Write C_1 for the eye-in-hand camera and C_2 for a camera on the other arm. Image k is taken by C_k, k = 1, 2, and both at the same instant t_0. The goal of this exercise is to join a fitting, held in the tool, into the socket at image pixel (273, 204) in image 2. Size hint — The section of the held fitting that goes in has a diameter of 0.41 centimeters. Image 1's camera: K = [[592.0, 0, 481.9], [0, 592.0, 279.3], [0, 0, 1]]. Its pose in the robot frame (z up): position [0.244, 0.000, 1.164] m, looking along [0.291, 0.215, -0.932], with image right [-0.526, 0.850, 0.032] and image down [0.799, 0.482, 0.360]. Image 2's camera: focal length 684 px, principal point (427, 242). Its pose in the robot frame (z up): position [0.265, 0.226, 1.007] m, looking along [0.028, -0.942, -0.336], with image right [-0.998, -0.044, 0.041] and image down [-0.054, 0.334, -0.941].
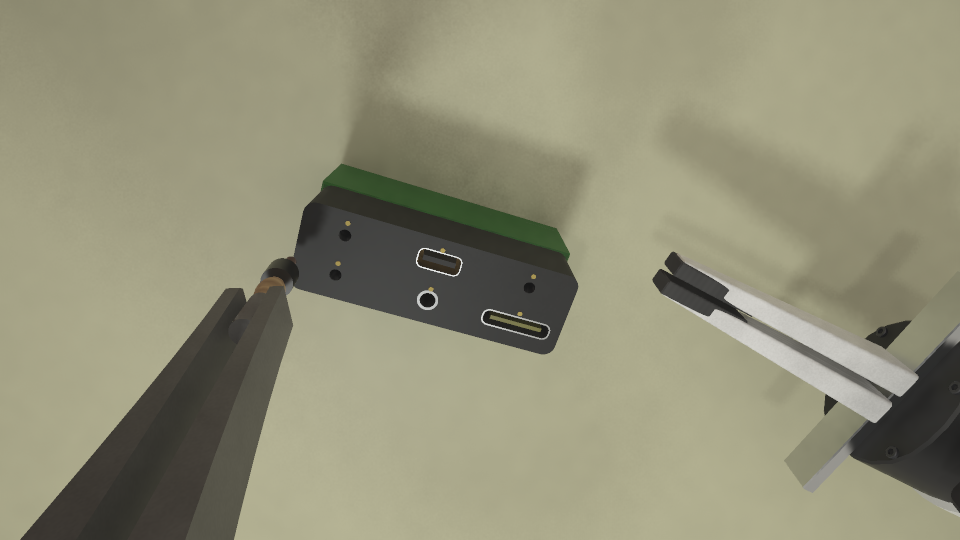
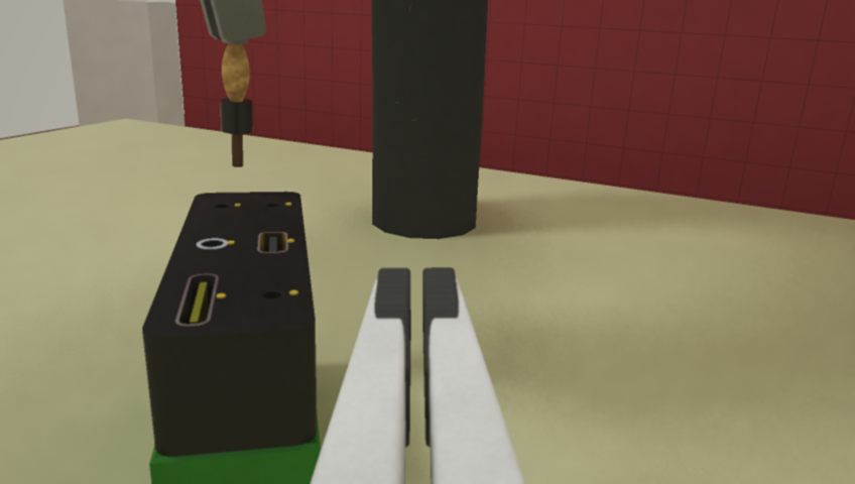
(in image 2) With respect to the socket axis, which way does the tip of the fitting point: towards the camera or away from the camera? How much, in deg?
away, 3 degrees

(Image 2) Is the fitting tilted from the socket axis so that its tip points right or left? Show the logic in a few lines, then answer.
Tip at (237, 166)
30 mm back along its center line: (236, 83)
If it were straight, that would be at (233, 82)
The difference has a component of 2.7 px right
At about 2.94 px/mm, that's 2.7 / 2.94 = 0.9 mm
Its tail end leans asin(0.9 / 30) = 2° that way, so its tip points left
Answer: left

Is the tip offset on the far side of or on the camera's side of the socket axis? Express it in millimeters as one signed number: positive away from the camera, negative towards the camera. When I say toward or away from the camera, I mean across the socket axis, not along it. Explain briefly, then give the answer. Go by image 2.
Image 2: tip at (237, 166), socket at (273, 204)
Image 1: tip at (291, 261), socket at (345, 235)
Let g be the gap along the axis, d the offset away from image 2's camera, and s the offset to the right in image 2
s ≈ -11.9 mm
In image 2 it looks 14.6 mm out along the axis: 0.96 g + 0.29 d + 0.01 s = 14.6
In image 1 it looks -11.9 mm across the axis (right is positive): -0.94 d - 0.33 s = -11.9
Solving: g = 10.2 mm, d = 16.8 mm
Answer: 16.8
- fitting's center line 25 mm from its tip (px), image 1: (276, 283)
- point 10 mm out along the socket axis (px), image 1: (340, 243)
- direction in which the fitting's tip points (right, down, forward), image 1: [-0.09, -0.34, 0.93]
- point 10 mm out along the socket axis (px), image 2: (272, 177)
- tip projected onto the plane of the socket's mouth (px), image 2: (239, 193)
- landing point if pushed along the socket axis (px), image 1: (297, 252)
